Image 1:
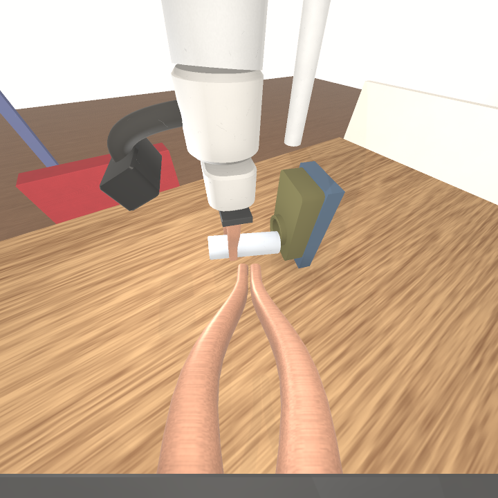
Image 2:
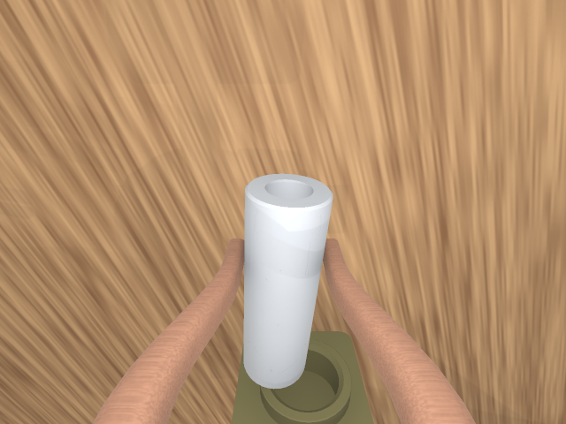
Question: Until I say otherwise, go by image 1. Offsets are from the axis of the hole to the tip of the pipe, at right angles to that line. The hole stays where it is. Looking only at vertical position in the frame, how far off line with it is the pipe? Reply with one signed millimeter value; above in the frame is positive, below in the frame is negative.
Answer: -15 mm
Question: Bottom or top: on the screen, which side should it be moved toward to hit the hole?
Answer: top
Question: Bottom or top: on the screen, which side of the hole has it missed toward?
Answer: bottom
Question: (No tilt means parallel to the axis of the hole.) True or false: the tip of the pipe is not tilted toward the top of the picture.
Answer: True
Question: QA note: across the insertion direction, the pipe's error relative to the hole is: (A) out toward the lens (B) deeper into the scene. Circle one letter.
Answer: A
